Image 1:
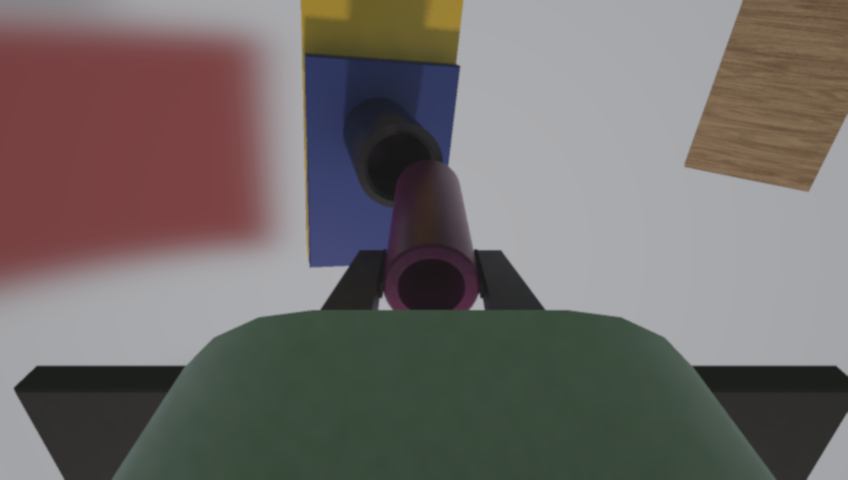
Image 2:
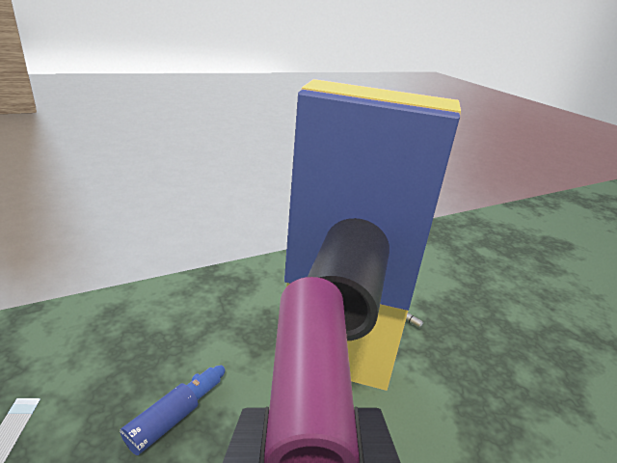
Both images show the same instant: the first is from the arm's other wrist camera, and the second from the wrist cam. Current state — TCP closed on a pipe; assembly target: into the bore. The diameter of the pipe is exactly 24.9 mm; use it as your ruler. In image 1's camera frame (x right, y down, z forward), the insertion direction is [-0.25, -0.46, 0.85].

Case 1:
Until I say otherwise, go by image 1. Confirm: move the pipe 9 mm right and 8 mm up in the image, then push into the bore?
No. That move goes the wrong way. Tilt the pipe's rear end 14 degrees right, pivoting on its tip. Shift the pipe 9 mm left and 8 mm up in the image. Then push it straight in.
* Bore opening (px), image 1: (400, 167)
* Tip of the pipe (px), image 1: (428, 191)
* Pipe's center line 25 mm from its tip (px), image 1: (429, 218)
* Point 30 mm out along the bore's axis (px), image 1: (419, 195)
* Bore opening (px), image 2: (336, 309)
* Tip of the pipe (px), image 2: (311, 302)
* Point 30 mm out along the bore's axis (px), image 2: (320, 362)
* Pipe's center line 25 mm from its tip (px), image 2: (311, 348)
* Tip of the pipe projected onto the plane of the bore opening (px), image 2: (316, 291)
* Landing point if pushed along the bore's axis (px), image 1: (423, 184)
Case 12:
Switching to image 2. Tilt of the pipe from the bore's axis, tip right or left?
Left
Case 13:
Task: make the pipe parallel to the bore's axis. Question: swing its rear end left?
Yes
